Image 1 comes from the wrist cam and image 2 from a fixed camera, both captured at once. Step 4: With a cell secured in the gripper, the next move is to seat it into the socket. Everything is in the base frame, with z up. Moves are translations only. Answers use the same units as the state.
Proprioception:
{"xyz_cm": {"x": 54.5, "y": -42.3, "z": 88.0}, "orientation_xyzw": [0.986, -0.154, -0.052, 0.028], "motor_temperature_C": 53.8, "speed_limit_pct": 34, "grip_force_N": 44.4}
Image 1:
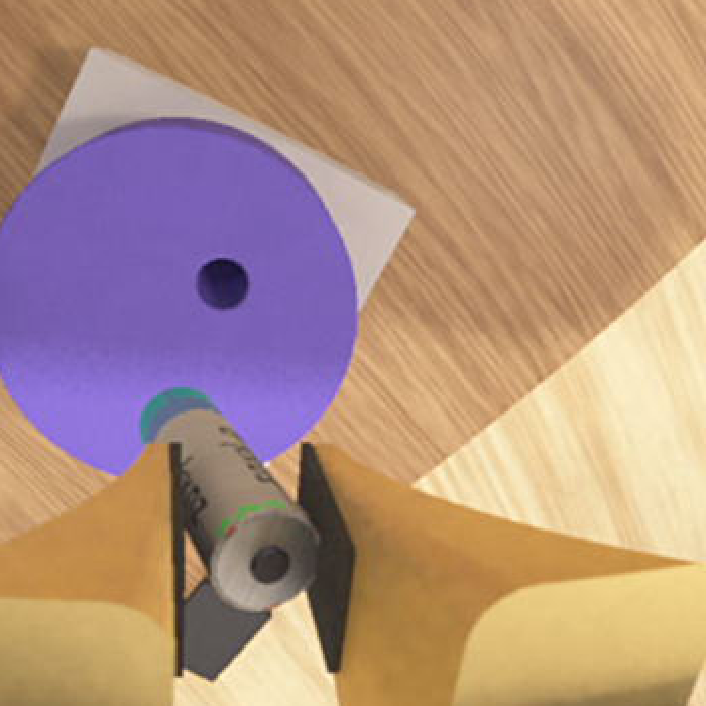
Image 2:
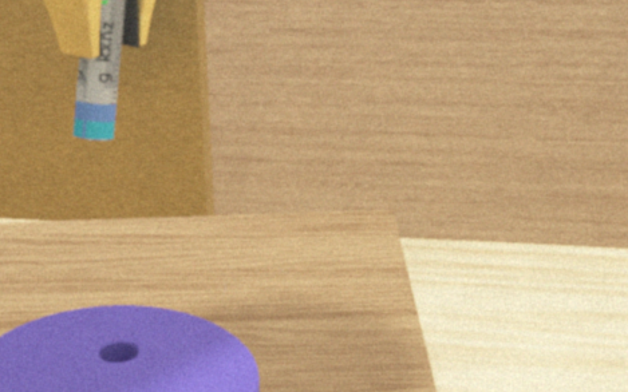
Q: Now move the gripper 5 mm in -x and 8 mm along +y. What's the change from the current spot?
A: {"x": -0.5, "y": 0.8, "z": 0.0}
